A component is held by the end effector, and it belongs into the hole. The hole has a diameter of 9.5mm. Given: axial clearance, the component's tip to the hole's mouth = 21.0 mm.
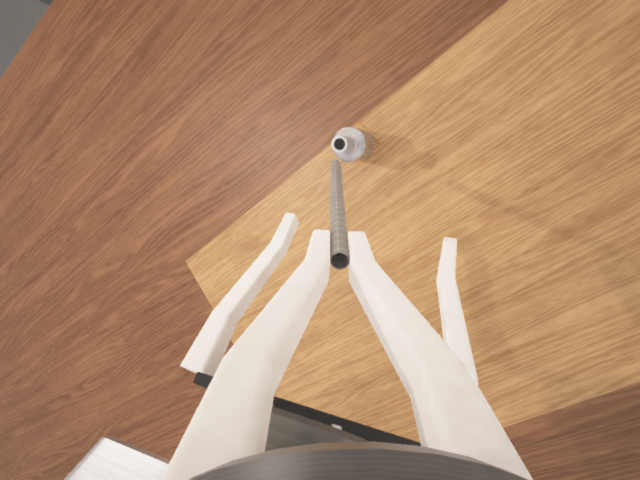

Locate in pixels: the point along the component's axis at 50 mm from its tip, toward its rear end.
x=336, y=184

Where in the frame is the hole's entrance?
x=339, y=144

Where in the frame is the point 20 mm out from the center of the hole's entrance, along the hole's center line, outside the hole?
x=333, y=143

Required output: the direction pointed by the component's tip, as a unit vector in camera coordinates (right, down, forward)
[0.01, -0.45, 0.90]

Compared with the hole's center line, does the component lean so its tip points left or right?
Left

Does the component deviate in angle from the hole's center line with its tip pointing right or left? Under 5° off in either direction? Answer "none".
Left

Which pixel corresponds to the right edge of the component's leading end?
x=340, y=164

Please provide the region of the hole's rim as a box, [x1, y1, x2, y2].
[333, 138, 345, 150]

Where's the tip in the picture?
x=335, y=164

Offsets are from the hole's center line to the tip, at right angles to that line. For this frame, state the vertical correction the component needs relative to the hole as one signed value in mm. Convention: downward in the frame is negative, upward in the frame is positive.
+15.3 mm

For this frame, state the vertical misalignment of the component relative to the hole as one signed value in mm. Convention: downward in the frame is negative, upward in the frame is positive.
-15.3 mm

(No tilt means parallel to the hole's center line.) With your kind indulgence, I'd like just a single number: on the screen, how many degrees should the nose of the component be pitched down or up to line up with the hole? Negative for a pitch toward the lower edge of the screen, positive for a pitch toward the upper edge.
-12°

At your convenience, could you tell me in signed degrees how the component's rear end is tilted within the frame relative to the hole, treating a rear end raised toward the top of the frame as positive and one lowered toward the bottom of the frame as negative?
-12°

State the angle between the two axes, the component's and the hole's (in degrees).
19°
